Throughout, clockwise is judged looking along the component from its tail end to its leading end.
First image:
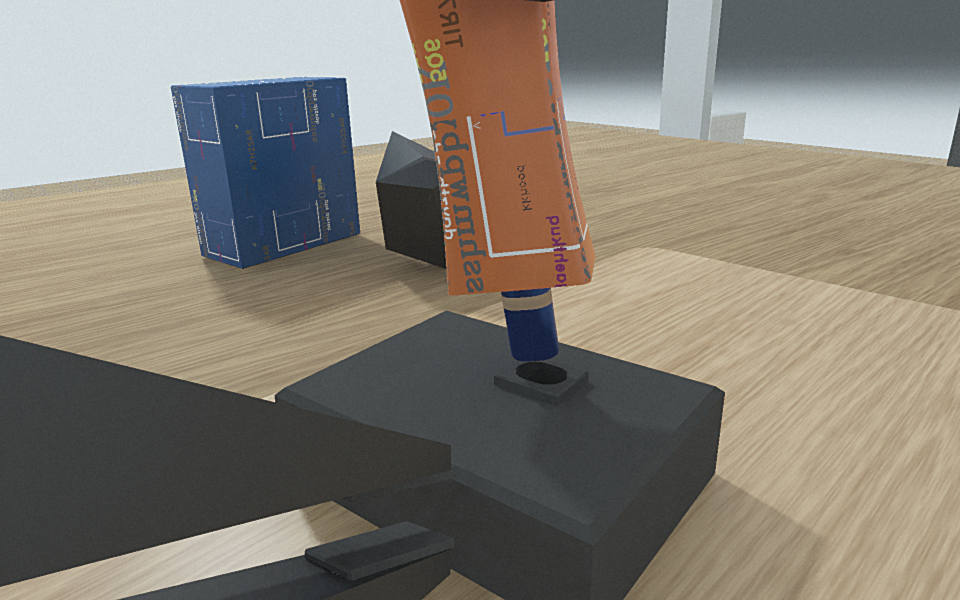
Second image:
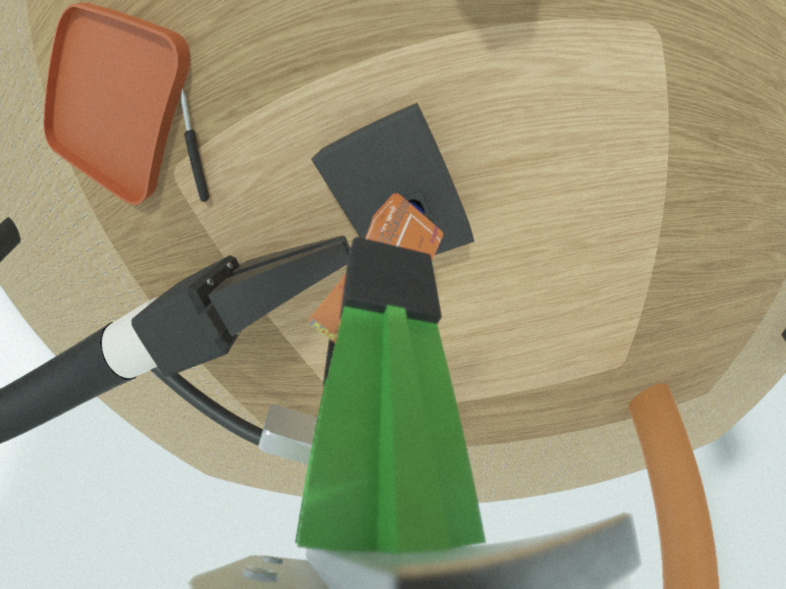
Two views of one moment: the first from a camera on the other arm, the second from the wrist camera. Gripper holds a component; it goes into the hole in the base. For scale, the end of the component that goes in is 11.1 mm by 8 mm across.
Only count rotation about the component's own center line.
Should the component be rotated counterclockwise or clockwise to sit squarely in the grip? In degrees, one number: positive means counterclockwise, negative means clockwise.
21
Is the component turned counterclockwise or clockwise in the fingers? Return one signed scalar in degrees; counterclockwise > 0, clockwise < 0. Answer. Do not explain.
-21
